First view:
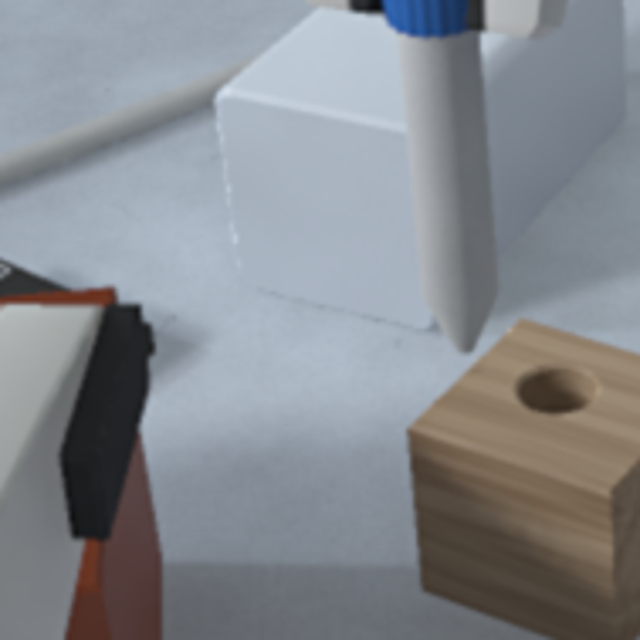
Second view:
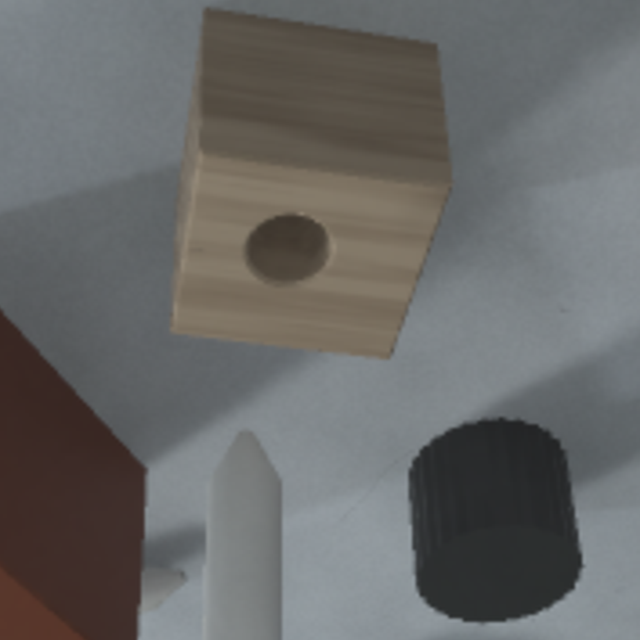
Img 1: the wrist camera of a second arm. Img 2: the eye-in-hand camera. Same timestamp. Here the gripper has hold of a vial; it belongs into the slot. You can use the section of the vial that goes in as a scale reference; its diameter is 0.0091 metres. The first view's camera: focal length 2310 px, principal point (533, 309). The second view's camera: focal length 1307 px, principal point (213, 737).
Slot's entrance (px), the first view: (557, 388)
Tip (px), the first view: (465, 348)
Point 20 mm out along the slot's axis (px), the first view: (551, 256)
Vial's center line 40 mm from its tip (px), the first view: (440, 51)
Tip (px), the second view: (245, 436)
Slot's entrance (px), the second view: (289, 252)
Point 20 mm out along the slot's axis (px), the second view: (291, 372)
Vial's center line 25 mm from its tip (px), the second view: (243, 598)
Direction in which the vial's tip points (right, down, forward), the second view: [0.03, -0.87, 0.49]
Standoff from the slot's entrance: 15.3 mm
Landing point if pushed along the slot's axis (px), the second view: (246, 348)
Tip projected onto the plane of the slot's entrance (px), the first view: (472, 451)
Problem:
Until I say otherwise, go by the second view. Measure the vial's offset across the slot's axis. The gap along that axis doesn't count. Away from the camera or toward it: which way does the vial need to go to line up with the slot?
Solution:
toward
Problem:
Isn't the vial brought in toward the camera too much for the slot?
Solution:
No
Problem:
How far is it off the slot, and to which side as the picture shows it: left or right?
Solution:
5.5 mm to the left
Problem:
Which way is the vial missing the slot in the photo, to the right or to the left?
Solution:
It's missing it to the left.
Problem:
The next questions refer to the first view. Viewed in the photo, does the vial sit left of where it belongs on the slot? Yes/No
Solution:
Yes
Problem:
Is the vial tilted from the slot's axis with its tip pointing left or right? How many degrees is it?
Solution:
Right, 1°
